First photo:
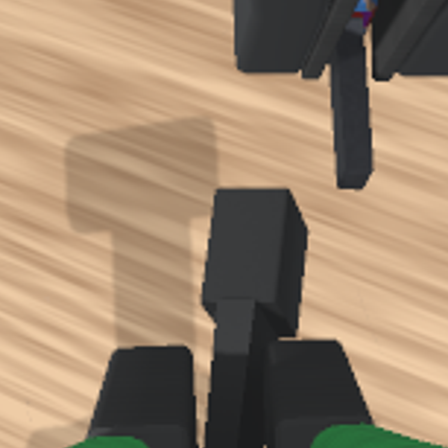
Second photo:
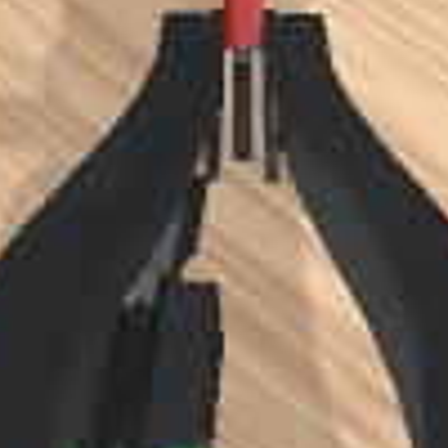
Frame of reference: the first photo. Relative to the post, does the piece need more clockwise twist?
Yes.
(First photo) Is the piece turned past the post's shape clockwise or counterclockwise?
counterclockwise
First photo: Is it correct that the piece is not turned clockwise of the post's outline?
Yes
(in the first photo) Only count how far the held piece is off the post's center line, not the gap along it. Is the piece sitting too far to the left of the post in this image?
Yes
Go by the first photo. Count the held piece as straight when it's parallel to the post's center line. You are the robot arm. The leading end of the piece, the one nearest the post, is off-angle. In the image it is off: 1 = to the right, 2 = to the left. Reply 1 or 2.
1
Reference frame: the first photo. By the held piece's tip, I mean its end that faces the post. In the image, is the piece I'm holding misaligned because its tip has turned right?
Yes
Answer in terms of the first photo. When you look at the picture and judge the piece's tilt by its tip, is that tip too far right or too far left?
The tip is too far right.
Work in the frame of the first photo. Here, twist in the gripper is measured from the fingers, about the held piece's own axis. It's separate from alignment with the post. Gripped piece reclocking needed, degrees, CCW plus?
-14.4°
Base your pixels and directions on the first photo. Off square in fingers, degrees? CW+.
-14.4°
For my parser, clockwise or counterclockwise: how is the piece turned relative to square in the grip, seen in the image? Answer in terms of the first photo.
counterclockwise
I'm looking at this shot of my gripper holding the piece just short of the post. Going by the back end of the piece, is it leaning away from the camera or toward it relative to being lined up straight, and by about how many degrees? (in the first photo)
Toward the camera, 6.6°
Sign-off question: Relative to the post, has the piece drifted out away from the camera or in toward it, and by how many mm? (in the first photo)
In toward the camera, 2.9 mm
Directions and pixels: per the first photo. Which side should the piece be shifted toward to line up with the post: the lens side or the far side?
the far side
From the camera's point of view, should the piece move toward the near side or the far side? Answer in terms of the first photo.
Toward the far side.
